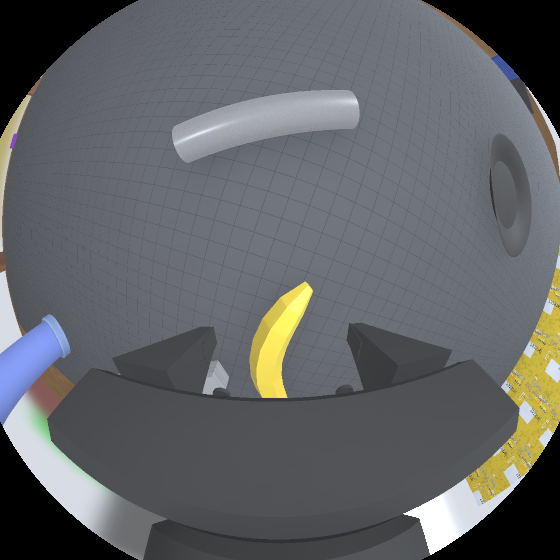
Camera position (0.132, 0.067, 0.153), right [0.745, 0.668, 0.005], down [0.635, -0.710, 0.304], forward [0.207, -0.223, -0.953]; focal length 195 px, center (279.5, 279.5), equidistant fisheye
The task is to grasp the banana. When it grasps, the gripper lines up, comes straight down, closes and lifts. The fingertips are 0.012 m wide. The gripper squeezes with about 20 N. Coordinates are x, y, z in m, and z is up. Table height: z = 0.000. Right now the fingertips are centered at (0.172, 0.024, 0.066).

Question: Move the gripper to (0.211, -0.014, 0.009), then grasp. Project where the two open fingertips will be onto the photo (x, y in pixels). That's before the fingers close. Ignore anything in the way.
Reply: (244, 349) and (323, 347)

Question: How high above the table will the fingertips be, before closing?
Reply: 0.009 m

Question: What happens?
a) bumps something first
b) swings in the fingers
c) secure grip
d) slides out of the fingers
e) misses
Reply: c

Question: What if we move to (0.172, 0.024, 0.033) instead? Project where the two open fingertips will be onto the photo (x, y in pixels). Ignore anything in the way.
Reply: (228, 309) and (333, 306)

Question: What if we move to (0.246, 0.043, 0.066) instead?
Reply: (329, 379) and (418, 362)

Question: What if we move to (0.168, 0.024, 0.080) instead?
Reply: (201, 346) and (351, 343)

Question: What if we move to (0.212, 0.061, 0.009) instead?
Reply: (303, 295) and (383, 292)

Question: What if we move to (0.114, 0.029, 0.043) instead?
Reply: (162, 254) and (275, 247)

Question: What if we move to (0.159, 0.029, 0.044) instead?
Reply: (213, 298) and (330, 295)

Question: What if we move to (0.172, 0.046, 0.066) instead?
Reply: (238, 309) and (376, 303)
